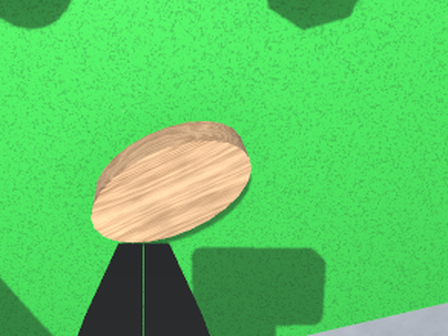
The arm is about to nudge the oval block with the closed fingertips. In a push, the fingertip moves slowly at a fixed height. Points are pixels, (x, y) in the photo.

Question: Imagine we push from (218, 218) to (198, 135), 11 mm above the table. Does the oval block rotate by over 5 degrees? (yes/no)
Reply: yes

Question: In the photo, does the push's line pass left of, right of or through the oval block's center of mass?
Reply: Right of it

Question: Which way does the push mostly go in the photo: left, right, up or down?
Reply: up
